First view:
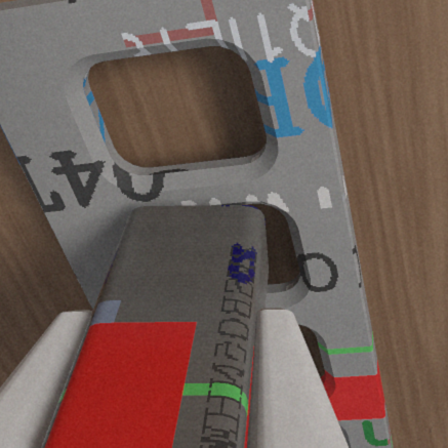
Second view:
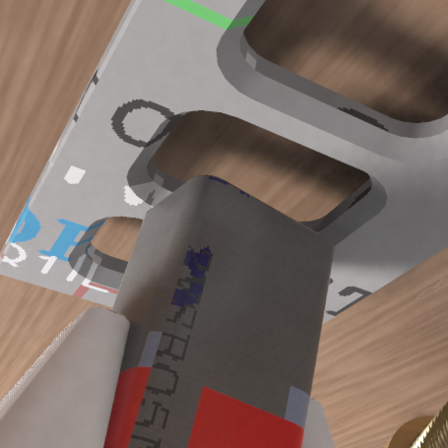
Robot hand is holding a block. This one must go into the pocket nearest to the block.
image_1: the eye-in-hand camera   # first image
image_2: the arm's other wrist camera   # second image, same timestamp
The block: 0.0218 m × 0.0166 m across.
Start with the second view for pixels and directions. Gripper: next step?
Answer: Tilt the block's back end 3° right, pivoting on its leading end. Roll it 9° counterclockwise, as seen from its back end. Move the block 6.5 mm closer to the camera. Then slide it straight in.
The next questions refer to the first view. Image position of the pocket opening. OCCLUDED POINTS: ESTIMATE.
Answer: (220, 262)
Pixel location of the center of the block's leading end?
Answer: (201, 243)
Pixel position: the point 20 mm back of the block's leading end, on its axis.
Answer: (180, 338)
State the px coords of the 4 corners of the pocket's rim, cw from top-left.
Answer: (131, 223), (281, 208), (304, 298), (166, 309)
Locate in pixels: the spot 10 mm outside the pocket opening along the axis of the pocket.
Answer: (208, 305)
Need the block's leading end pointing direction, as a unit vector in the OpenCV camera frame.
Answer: [0.00, -0.55, 0.84]
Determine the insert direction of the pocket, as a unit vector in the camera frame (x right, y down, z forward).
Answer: [0.06, -0.55, 0.83]
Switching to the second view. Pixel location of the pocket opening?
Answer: (256, 191)
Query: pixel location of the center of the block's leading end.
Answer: (241, 229)
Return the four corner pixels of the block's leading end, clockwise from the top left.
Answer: (144, 215), (206, 169), (337, 244), (269, 279)
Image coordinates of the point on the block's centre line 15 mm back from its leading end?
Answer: (214, 335)
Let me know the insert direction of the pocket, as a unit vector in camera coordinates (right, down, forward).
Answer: [0.08, -0.81, 0.58]
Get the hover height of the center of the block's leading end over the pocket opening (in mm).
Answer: 2.2
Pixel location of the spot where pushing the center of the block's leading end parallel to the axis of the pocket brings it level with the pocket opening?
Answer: (243, 215)
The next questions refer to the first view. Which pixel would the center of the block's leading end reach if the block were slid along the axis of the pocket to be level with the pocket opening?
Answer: (203, 234)
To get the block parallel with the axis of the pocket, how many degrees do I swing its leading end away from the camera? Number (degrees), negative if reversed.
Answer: -1
